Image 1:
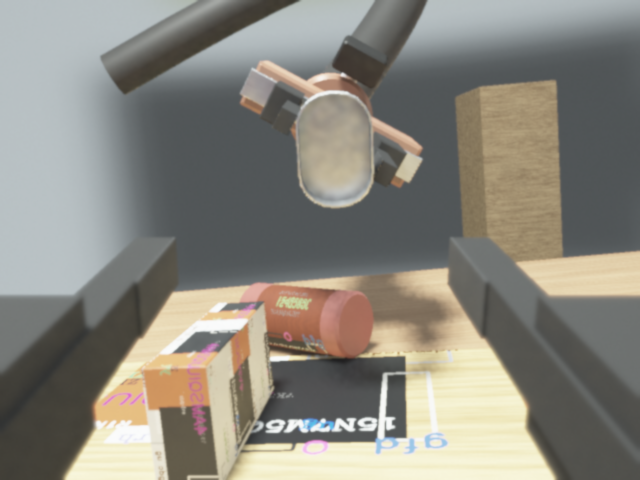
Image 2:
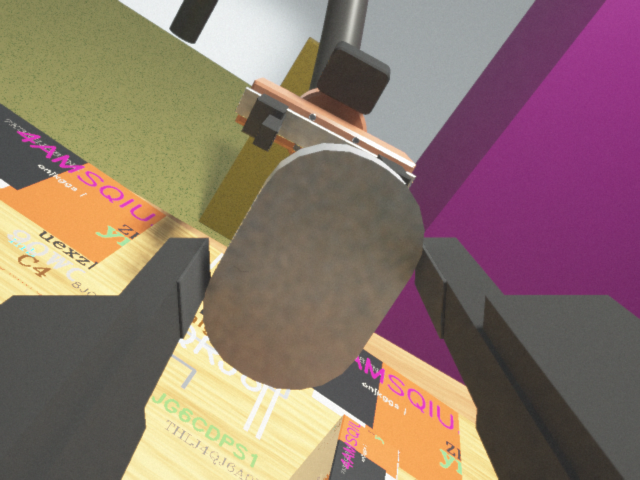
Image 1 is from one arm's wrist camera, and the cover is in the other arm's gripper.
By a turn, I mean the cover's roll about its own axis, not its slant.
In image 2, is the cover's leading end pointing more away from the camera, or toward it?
away

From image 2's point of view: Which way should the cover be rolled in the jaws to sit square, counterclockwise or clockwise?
counterclockwise

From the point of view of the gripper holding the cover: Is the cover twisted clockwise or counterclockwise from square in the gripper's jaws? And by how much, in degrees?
clockwise, 31 deg

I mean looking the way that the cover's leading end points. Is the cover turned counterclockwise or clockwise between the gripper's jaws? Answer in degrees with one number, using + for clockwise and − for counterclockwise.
31

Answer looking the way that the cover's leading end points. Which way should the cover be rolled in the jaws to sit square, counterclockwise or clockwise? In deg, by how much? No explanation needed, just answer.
counterclockwise, 31 deg
